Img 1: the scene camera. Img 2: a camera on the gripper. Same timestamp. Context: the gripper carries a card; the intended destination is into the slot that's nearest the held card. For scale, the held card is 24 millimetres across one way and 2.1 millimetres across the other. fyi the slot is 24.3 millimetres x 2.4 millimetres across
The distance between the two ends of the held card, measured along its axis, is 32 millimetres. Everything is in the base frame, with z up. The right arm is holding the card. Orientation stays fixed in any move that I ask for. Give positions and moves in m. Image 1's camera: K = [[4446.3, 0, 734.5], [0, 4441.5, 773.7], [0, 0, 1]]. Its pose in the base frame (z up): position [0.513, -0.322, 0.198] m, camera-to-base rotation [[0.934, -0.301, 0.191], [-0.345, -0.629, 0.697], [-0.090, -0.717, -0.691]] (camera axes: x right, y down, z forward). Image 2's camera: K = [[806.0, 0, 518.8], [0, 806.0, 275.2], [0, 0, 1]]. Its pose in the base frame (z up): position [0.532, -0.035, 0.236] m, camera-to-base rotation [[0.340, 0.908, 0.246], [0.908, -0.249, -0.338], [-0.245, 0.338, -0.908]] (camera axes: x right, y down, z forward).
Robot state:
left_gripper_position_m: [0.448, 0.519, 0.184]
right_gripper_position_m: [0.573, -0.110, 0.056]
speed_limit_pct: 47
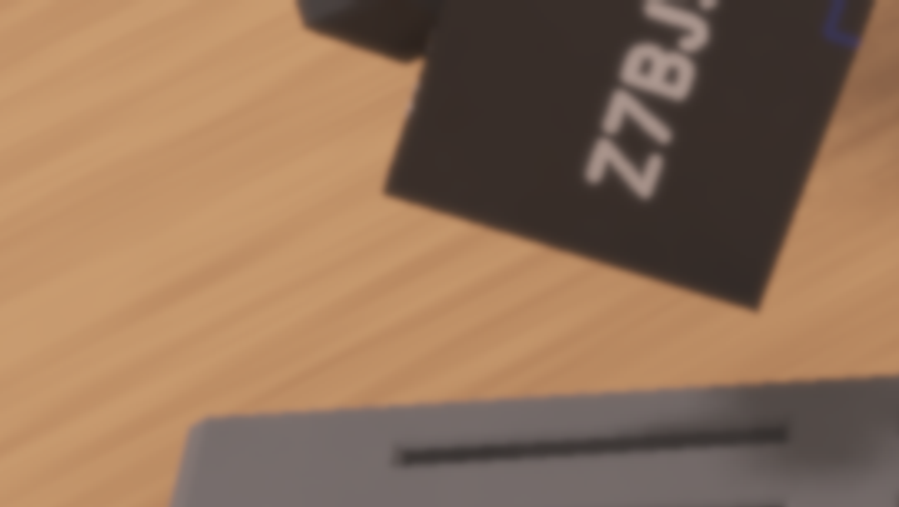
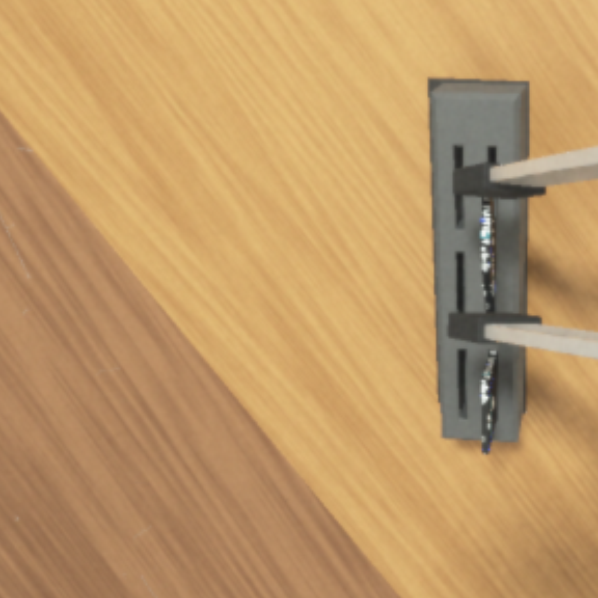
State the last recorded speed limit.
47%

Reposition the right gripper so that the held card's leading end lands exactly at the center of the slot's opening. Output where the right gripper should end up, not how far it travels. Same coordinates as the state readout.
[0.572, -0.113, 0.043]

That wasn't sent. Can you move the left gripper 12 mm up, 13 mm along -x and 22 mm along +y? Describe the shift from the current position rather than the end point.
[-0.013, 0.022, 0.012]
